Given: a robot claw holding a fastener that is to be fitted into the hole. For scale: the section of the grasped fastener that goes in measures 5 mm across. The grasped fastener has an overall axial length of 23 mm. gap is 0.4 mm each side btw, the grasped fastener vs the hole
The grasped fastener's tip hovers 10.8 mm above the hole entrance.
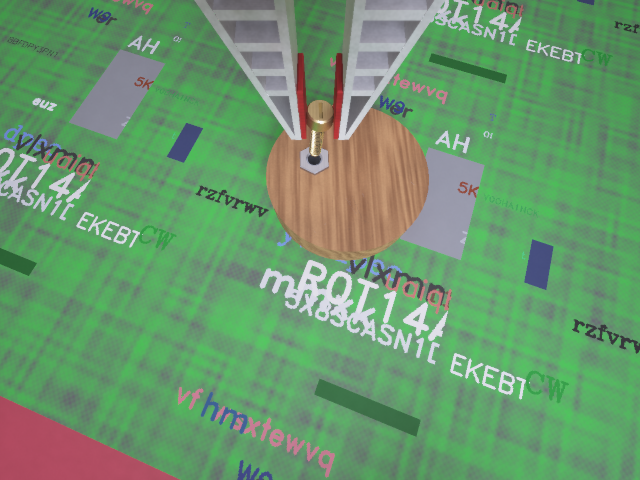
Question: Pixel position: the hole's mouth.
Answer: (314, 158)
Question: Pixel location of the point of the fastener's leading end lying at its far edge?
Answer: (314, 146)
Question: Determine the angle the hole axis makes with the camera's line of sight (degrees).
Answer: 31 deg
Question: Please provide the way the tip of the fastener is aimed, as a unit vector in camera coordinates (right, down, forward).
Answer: [-0.10, 0.30, 0.95]
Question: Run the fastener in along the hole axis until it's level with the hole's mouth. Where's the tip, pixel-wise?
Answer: (315, 165)
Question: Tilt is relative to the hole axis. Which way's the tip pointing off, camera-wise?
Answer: Toward the camera.
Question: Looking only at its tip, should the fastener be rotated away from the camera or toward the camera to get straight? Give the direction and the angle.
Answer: Away from the camera, 2°
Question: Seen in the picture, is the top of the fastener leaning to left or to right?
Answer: right
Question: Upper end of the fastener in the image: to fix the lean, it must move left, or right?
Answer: left
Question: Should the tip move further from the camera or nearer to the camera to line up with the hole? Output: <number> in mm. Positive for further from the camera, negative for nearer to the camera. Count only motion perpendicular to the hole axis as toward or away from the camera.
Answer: 3
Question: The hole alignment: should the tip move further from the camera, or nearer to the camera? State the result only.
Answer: Further
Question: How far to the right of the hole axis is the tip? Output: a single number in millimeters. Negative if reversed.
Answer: 0
